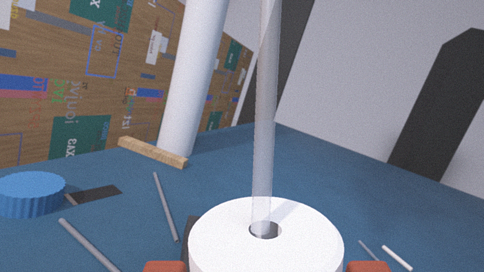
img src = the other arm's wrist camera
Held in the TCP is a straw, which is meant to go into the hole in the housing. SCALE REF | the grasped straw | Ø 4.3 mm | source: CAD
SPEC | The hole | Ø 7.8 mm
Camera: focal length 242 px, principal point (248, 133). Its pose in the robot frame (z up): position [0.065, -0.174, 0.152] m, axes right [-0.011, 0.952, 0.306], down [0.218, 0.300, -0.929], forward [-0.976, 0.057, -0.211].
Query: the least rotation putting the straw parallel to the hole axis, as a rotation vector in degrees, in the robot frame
[2, 2, 1]

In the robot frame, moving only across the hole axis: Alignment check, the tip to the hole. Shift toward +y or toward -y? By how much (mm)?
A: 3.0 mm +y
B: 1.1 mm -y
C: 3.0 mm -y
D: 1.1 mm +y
D

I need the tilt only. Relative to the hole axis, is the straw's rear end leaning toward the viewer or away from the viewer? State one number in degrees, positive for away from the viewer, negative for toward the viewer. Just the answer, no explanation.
3

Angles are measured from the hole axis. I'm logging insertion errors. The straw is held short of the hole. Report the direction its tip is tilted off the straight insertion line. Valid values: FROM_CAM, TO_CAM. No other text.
TO_CAM

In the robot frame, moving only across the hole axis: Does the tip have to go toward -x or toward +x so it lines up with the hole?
-x

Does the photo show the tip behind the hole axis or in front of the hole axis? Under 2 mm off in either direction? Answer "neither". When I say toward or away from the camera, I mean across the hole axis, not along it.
neither

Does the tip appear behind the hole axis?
No

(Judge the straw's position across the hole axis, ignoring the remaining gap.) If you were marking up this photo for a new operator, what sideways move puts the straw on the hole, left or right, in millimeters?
Right, 1.1 mm

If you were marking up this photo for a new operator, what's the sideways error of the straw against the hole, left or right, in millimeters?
Left, 1.1 mm

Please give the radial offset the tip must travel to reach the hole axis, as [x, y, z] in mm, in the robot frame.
[-0.7, 1.1, 0.3]

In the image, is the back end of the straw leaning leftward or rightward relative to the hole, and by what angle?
Rightward, 2°

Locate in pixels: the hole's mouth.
(265, 229)

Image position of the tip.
(260, 229)

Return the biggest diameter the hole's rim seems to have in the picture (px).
34 px

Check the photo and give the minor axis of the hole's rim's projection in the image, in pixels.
19 px

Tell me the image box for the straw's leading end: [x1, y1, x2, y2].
[250, 225, 269, 235]

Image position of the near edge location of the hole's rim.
(265, 239)

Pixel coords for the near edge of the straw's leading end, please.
(260, 235)

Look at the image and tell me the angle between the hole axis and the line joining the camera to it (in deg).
58°

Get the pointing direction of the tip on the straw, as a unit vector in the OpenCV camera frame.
[-0.04, 0.99, 0.14]

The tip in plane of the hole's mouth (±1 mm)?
Yes

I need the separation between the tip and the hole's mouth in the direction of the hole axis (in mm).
0.3 mm

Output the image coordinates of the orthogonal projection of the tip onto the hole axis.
(265, 228)

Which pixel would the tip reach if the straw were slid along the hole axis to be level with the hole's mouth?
(260, 230)
